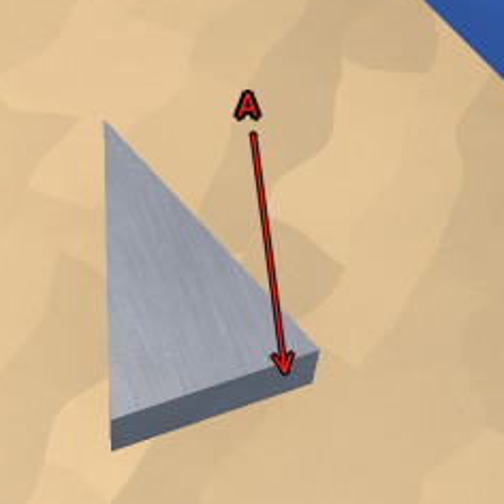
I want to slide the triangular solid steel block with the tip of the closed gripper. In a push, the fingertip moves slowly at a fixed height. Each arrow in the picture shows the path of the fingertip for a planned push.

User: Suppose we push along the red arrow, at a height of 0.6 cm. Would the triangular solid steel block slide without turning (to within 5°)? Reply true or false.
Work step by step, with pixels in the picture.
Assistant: The push goes from [253, 134] to [284, 372].
In the picture, it goes mostly down.
The center of mass is at [174, 304].
The push's line passes right of the center of mass.
Pushing down, right of the center of mass, turns it clockwise.
Answer: false
